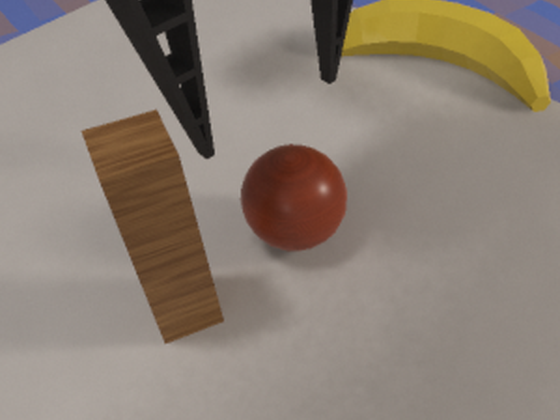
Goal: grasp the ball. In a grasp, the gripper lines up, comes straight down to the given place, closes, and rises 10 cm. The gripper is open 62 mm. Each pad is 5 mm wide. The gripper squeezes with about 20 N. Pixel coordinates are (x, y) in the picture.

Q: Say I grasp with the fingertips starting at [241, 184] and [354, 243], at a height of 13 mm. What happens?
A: It's held firmly, and lifts cleanly.
